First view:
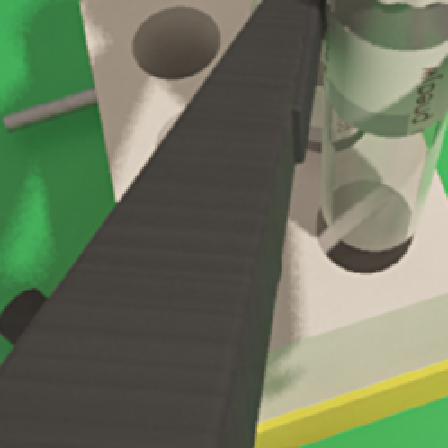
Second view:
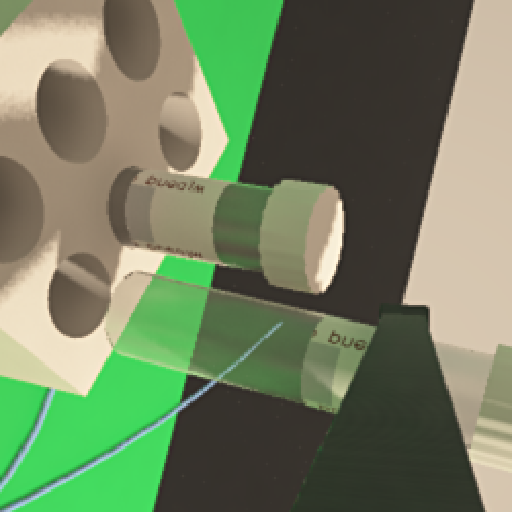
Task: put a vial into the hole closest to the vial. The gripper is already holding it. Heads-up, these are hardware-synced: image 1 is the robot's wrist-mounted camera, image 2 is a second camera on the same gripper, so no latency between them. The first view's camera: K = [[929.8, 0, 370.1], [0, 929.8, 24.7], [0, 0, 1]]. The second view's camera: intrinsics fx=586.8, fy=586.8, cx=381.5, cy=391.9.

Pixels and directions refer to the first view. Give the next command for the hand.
Swing the vial's rear end 2 degrees to the left, pivoting on its tip. Shift the vial 1.8 mm to the left and 1.0 mm further from the camera. Then slide it straight in.
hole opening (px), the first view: (365, 225)
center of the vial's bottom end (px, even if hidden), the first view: (372, 202)
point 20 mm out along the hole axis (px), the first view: (365, 195)
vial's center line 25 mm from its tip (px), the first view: (378, 159)
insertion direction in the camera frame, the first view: [-0.01, 0.56, 0.83]
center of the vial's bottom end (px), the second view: (131, 313)
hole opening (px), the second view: (81, 296)
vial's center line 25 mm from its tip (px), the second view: (204, 331)
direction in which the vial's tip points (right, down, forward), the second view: [-0.95, -0.25, 0.18]
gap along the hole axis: 18.3 mm
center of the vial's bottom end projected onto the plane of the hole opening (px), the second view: (81, 302)
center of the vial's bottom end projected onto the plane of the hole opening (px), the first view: (371, 229)
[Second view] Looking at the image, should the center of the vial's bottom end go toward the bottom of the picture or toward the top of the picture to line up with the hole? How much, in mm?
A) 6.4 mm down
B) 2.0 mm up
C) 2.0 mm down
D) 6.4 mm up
B
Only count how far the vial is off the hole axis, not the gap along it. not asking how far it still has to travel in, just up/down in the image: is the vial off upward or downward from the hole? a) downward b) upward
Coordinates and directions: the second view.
a
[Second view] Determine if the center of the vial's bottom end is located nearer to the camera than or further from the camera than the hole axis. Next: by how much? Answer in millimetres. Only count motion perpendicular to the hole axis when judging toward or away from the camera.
further, 0.6 mm
